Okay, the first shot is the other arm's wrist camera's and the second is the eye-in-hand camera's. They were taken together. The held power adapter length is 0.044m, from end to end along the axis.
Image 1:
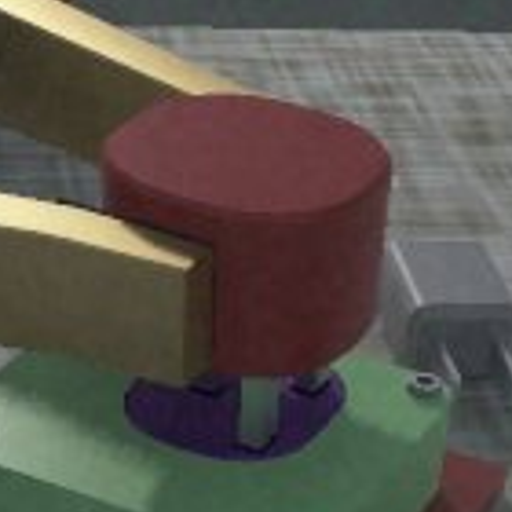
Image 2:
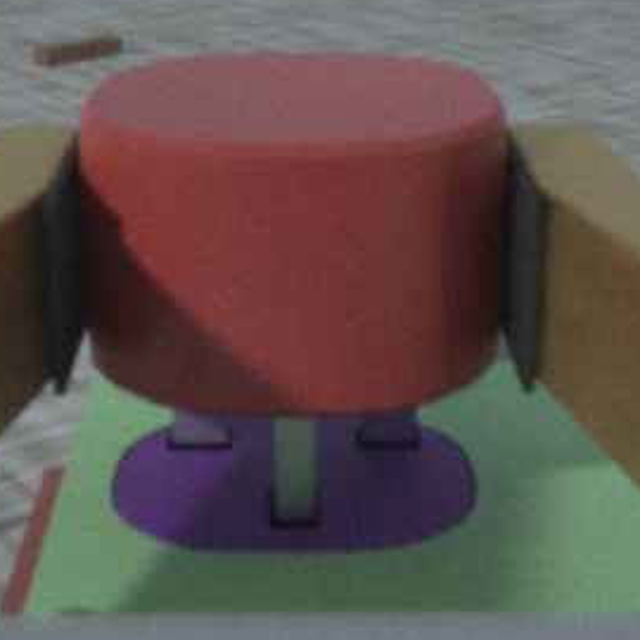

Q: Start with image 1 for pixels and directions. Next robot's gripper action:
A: It's lined up and straight, so slide it straight in.
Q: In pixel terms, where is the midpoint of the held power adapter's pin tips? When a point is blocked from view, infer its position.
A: (237, 396)
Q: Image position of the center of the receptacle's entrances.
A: (236, 396)
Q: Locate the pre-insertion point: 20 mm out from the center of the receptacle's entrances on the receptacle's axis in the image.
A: (241, 290)
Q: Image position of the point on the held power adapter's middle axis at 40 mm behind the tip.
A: (248, 173)
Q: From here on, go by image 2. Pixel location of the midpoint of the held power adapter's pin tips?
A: (295, 473)
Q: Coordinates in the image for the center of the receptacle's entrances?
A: (294, 475)
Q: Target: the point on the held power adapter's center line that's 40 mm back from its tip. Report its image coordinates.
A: (293, 127)
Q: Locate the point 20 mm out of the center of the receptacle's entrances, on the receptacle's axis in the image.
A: (293, 308)
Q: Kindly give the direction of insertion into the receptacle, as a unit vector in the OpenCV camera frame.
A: [0.00, 0.96, 0.30]
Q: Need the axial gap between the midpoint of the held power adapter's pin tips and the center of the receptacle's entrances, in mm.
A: 0.2 mm
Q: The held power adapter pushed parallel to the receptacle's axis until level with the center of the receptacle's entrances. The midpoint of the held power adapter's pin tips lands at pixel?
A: (295, 475)
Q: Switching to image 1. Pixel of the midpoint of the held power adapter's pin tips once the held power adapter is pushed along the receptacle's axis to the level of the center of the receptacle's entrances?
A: (237, 397)
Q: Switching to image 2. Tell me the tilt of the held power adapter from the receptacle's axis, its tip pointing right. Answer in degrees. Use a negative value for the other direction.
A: 0
